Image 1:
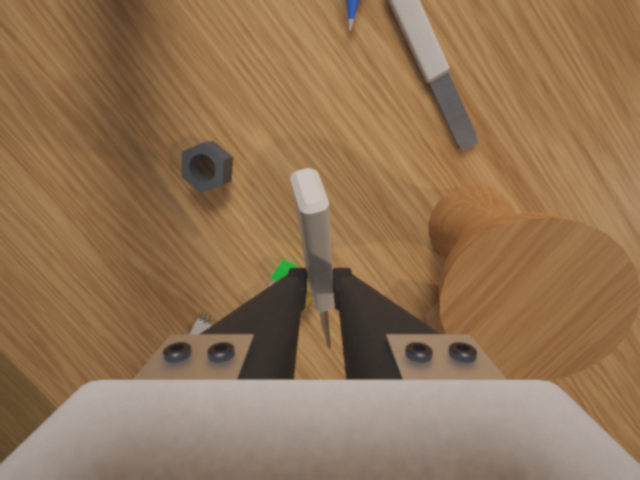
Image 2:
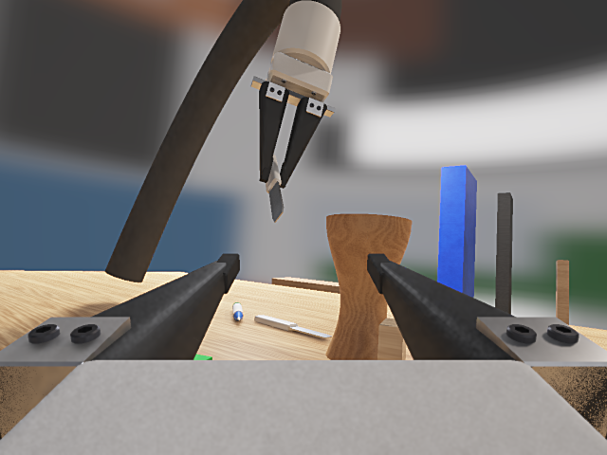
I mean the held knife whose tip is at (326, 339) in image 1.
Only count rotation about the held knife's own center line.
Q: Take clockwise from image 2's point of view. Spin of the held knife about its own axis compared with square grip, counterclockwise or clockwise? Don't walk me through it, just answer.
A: clockwise

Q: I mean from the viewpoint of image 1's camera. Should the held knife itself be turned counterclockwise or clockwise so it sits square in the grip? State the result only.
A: clockwise

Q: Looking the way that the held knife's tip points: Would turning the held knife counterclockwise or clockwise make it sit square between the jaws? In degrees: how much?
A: 14.7 deg clockwise
